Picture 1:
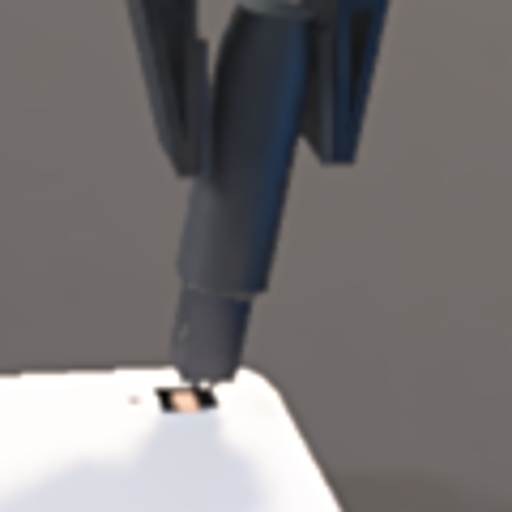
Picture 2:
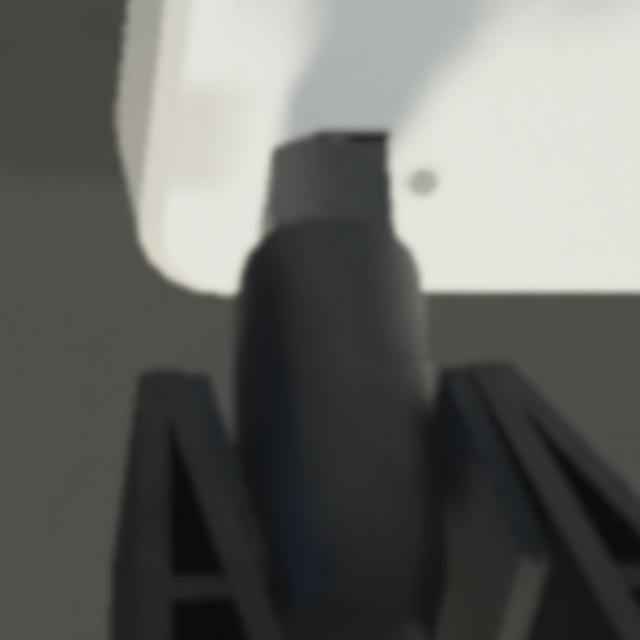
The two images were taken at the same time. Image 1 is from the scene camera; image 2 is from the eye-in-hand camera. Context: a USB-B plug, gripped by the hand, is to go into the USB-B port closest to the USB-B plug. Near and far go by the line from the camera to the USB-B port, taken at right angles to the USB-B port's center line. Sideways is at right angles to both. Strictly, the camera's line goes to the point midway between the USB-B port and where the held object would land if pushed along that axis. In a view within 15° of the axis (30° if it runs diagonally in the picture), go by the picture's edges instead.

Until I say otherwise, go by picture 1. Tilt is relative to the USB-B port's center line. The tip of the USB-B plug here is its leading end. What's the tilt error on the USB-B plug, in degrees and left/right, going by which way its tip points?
9° left
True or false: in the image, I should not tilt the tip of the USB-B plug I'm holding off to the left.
True
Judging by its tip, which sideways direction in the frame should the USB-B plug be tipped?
Right
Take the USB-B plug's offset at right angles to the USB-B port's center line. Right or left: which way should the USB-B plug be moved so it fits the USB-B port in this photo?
left
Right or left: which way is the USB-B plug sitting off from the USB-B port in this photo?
right
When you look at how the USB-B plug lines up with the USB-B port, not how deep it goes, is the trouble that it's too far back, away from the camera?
No
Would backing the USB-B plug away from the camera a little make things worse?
No
